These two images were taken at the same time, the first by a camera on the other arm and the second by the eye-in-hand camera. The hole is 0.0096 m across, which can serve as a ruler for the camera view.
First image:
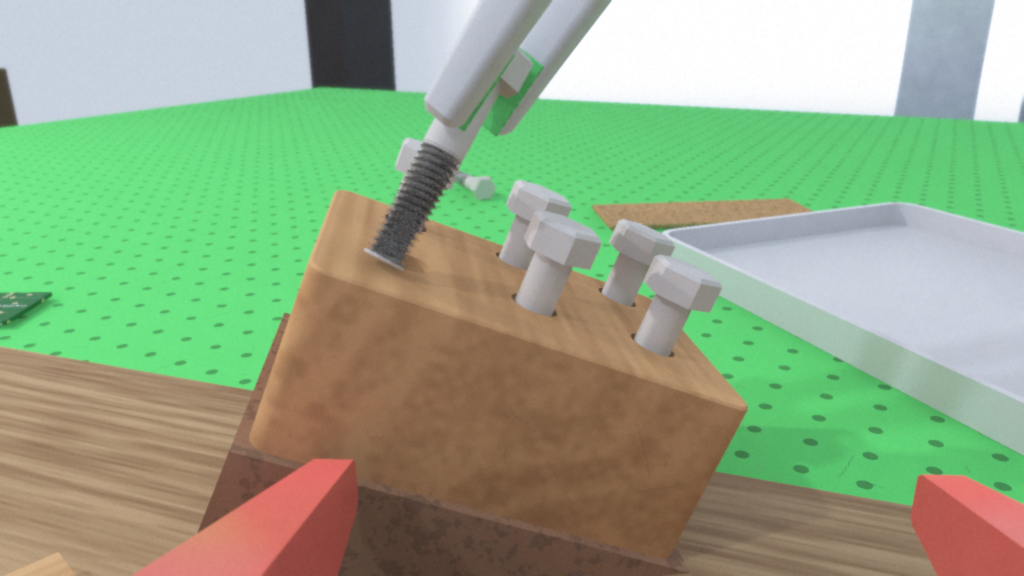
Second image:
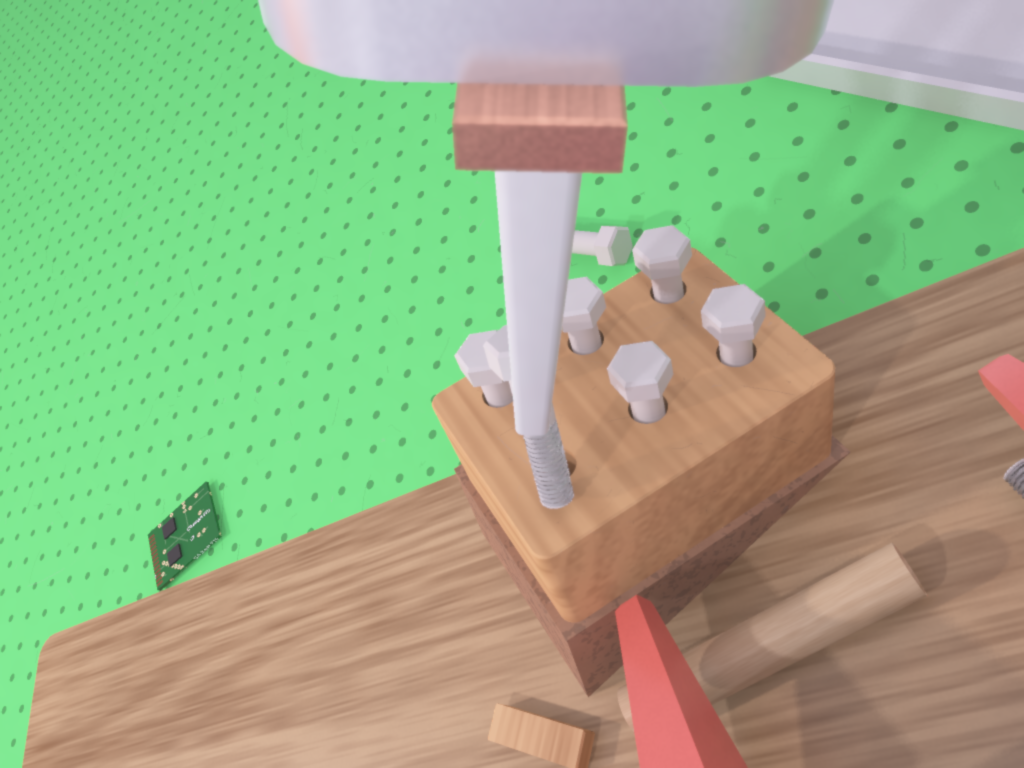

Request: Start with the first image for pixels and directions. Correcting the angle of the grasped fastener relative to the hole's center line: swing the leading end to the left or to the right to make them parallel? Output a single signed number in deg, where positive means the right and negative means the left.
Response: 8
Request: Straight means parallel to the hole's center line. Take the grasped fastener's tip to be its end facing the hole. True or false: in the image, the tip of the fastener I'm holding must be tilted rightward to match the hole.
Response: True
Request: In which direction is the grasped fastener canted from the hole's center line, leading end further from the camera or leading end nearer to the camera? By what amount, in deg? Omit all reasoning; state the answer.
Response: Nearer, 16°
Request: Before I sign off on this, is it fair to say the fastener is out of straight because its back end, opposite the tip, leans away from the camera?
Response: Yes
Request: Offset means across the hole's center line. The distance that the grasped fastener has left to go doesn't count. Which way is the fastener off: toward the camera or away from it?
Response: Toward the camera, 9.0 mm.
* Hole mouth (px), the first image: [406, 261]
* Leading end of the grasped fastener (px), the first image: [383, 261]
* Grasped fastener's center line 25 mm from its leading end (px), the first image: [451, 135]
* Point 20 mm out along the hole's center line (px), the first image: [443, 160]
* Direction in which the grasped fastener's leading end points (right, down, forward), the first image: [-0.47, 0.88, -0.03]
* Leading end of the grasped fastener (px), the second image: [557, 497]
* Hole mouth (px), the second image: [556, 465]
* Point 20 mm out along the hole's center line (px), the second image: [537, 415]
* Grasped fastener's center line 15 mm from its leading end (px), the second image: [544, 445]
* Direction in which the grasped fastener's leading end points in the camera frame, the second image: [0.22, 0.82, 0.52]
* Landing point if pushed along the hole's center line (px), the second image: [558, 500]
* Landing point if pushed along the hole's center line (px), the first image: [380, 267]
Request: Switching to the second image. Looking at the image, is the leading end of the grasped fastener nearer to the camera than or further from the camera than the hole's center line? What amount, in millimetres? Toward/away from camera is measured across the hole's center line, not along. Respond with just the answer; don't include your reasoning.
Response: Nearer, 9.5 mm
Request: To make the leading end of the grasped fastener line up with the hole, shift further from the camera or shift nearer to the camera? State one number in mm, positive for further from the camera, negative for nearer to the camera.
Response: 9.5
